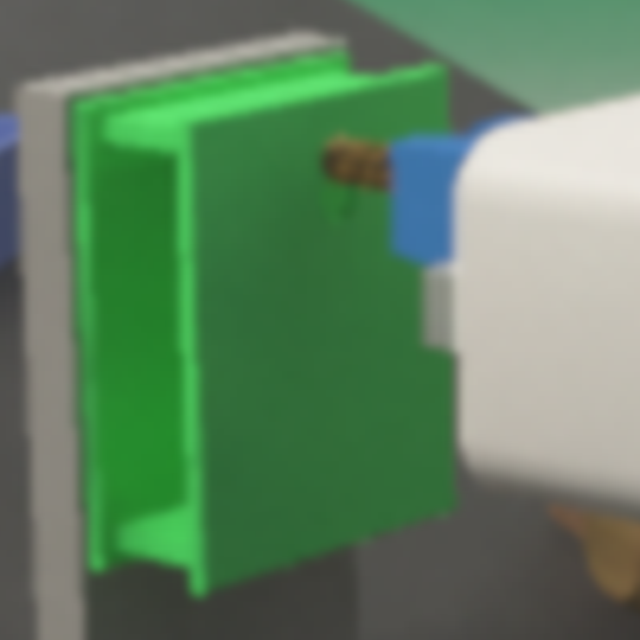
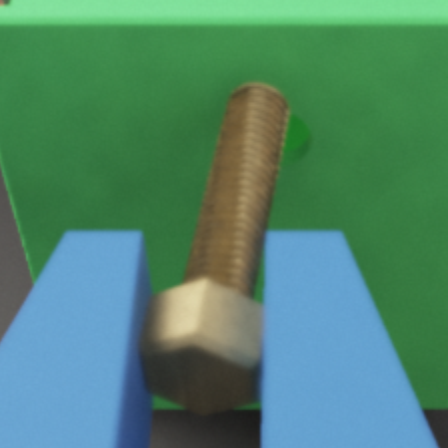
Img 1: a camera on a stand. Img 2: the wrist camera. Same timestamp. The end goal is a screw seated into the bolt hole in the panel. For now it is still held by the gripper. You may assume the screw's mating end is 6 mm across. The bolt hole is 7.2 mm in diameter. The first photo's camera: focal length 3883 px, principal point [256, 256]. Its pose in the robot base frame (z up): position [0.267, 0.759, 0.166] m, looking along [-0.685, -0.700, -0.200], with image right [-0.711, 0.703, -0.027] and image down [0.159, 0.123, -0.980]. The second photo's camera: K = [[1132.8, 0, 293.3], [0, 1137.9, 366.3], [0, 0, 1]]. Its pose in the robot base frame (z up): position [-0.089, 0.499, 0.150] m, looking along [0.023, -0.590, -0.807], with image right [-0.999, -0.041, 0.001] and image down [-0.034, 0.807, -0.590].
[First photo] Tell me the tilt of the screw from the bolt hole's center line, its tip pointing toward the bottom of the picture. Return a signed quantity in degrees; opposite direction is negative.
-2

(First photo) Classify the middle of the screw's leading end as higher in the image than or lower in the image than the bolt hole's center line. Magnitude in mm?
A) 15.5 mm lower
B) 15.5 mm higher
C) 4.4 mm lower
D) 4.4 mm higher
D

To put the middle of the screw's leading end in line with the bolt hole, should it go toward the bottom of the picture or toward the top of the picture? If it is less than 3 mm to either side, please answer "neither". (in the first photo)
Down

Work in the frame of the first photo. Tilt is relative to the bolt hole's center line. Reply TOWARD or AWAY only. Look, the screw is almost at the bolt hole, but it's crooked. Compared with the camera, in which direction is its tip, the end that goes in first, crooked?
AWAY

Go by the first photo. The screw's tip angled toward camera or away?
away

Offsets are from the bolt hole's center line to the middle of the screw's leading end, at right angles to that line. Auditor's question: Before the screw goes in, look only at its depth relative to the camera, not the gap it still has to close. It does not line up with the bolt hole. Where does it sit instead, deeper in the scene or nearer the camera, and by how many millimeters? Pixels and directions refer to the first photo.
Nearer the camera, 2.6 mm

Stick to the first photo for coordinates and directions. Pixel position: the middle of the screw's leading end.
[336, 160]

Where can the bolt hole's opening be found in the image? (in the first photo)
[339, 195]

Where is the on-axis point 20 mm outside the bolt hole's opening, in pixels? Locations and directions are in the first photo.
[459, 212]

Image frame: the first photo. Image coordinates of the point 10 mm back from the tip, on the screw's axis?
[388, 169]

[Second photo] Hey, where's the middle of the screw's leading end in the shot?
[258, 106]

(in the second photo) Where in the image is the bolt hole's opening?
[274, 139]

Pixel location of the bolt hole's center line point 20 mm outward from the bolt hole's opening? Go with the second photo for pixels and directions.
[272, 299]

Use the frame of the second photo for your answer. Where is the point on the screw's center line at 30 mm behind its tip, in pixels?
[202, 364]

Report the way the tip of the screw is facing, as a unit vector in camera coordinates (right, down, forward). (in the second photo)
[0.13, -0.80, 0.59]

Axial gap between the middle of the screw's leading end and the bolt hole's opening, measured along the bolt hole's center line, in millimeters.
0.9 mm

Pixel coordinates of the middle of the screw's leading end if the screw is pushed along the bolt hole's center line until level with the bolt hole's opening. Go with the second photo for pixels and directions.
[258, 99]

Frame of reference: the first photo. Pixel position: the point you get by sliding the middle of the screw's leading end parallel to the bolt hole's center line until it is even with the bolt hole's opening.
[331, 159]
